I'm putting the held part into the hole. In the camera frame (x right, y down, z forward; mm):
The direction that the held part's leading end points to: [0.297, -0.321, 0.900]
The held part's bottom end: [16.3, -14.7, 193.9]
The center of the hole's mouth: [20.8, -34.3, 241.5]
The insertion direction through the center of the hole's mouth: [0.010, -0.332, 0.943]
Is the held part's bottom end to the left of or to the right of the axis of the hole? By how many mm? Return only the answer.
4 mm left

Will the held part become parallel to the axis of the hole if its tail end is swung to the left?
no

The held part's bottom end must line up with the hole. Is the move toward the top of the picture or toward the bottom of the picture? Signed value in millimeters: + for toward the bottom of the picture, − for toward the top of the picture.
-3
